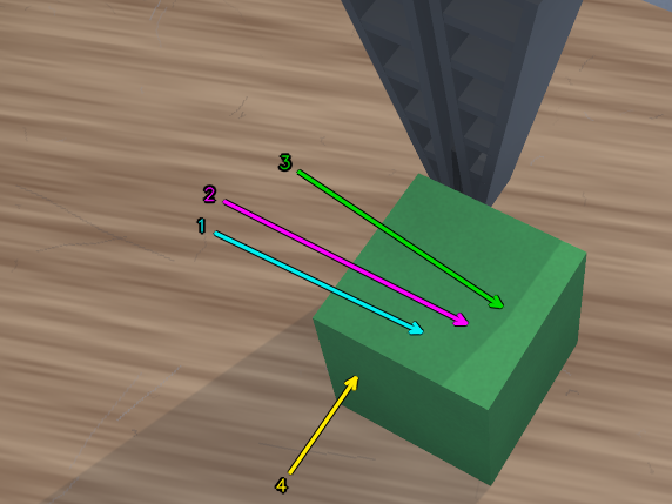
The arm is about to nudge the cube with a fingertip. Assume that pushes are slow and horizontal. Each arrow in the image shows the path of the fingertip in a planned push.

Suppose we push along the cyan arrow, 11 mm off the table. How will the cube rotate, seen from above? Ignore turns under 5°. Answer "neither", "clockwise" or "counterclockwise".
neither
